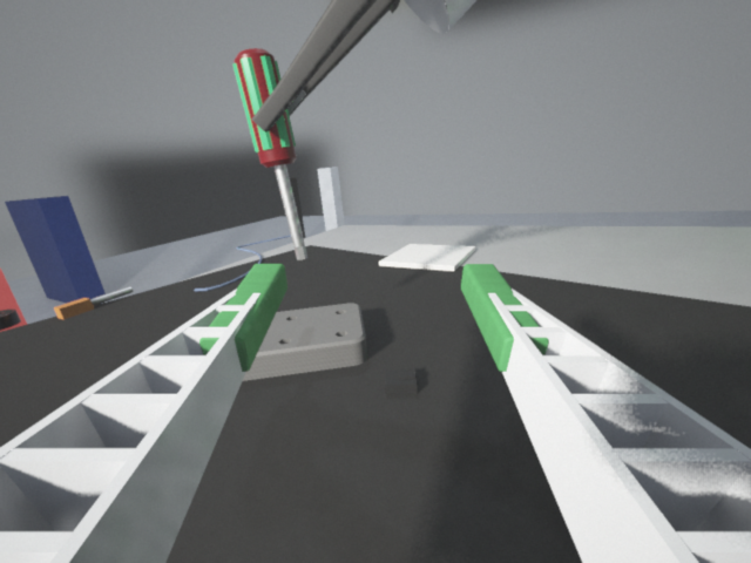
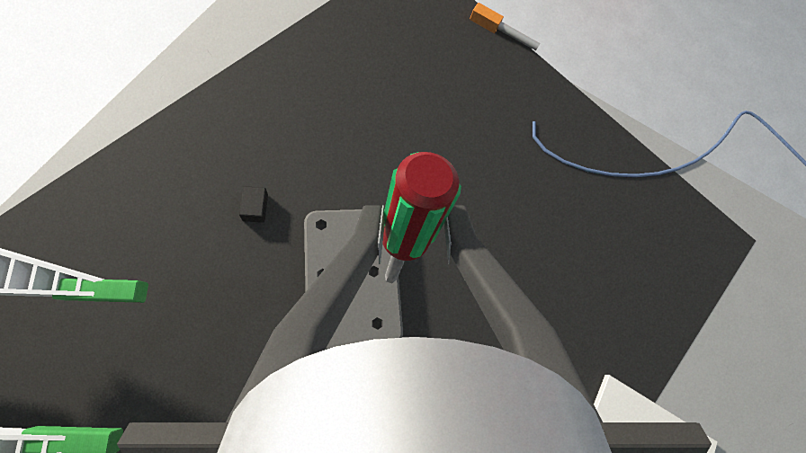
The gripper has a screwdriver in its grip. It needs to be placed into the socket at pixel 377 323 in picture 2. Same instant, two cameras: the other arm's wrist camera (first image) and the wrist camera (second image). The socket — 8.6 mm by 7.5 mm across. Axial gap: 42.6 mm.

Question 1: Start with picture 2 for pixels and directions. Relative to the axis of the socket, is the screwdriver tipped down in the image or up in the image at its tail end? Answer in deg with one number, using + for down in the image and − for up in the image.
-4
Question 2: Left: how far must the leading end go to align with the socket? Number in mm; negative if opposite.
4
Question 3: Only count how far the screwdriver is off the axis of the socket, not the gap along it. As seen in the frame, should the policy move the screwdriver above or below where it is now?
Below
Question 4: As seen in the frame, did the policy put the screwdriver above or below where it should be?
Above
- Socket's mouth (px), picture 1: (340, 312)
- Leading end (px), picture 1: (302, 259)
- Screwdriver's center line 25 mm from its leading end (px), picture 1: (294, 224)
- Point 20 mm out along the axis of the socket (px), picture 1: (337, 287)
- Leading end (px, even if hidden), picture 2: (390, 277)
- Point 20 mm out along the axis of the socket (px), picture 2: (380, 319)
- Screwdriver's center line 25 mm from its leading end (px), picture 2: (395, 265)
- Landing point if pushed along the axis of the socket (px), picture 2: (383, 290)
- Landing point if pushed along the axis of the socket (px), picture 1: (311, 312)
